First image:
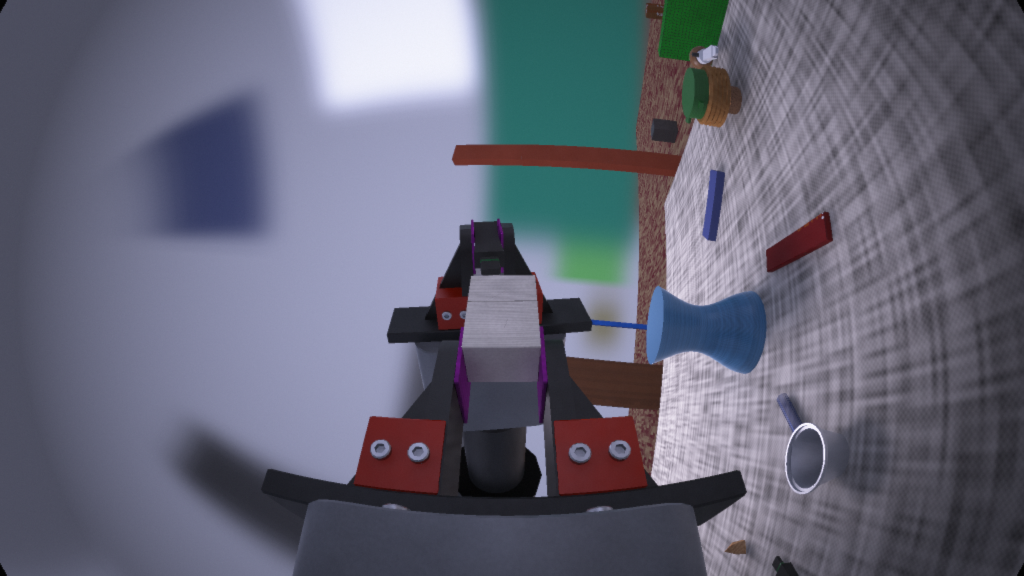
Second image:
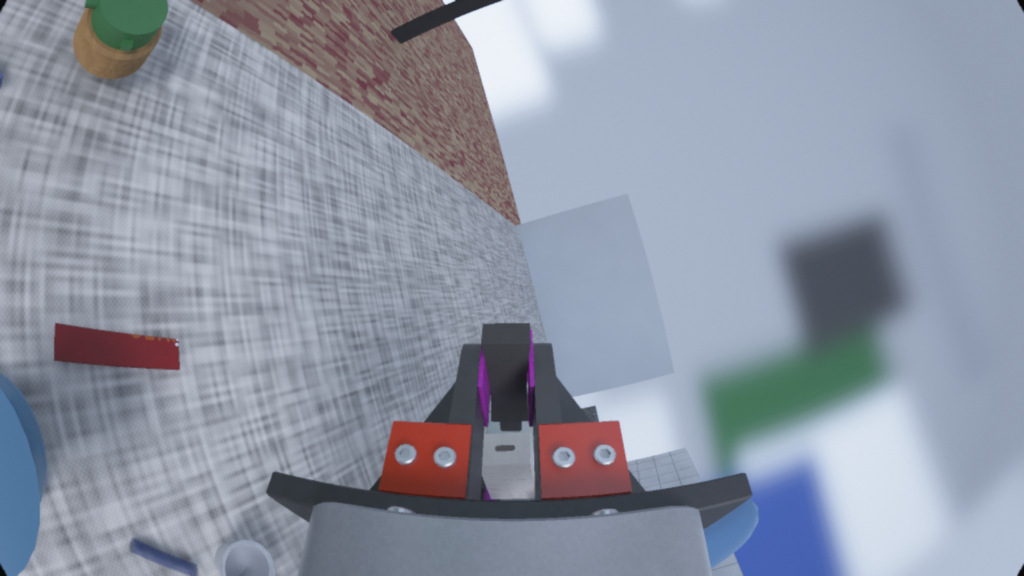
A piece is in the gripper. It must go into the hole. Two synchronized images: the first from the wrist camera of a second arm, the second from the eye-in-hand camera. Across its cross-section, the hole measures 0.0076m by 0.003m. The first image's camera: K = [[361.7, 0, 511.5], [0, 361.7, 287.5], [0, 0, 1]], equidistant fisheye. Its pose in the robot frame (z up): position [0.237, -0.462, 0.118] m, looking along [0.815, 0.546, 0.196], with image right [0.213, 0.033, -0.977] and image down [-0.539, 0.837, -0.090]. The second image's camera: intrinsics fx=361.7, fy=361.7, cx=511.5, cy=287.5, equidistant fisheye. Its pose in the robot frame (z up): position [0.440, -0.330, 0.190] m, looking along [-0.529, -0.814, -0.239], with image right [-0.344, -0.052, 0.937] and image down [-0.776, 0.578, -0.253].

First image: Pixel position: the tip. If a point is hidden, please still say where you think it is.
(491, 272)
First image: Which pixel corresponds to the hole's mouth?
(503, 294)
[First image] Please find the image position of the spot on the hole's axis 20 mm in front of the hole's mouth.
(504, 257)
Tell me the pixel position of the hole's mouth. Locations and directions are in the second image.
(504, 448)
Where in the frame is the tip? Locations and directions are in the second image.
(511, 428)
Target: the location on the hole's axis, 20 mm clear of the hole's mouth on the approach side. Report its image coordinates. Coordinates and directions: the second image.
(496, 414)
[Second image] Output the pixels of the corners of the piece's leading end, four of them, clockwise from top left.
(500, 424), (522, 424), (522, 431), (500, 431)
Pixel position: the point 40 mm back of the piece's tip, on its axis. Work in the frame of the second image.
(506, 350)
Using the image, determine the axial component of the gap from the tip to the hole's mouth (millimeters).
17.5 mm
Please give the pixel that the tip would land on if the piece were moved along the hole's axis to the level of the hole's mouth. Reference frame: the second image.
(517, 457)
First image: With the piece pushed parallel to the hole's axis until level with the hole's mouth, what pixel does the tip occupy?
(488, 304)
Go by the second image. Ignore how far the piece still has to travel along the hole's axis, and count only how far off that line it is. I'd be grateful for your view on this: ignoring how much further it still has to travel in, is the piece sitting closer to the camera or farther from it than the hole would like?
closer
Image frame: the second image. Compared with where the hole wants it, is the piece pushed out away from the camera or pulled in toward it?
Pulled in
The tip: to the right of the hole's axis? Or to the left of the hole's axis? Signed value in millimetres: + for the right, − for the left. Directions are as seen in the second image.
3.8
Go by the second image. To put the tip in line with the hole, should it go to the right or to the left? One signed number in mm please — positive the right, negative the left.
-3.8
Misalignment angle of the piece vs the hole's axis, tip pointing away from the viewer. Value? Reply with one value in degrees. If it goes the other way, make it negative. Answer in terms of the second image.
11
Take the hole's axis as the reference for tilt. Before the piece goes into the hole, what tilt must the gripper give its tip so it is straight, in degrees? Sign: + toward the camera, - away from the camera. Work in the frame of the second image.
+11°
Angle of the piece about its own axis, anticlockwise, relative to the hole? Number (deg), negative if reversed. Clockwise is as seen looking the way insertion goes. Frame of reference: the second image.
1
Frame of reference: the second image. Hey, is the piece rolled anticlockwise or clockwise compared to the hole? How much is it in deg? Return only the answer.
Anticlockwise, 1°
